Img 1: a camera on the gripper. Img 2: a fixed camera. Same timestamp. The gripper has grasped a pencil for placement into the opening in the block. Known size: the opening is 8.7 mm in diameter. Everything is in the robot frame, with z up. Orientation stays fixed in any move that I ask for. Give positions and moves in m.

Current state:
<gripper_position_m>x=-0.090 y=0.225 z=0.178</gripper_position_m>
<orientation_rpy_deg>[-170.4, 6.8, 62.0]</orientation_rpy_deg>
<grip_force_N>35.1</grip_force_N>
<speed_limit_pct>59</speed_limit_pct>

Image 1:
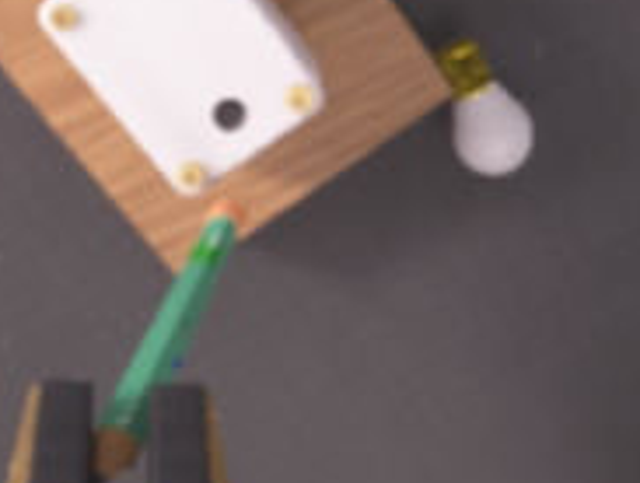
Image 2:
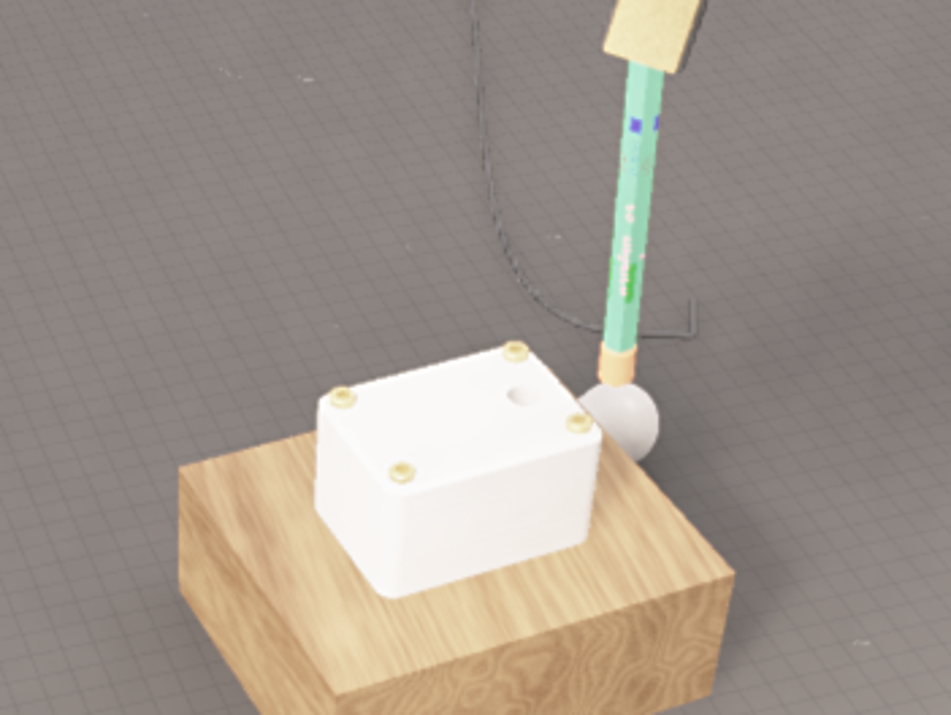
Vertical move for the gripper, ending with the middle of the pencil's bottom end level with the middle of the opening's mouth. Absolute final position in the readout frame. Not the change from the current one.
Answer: x=-0.090 y=0.225 z=0.169
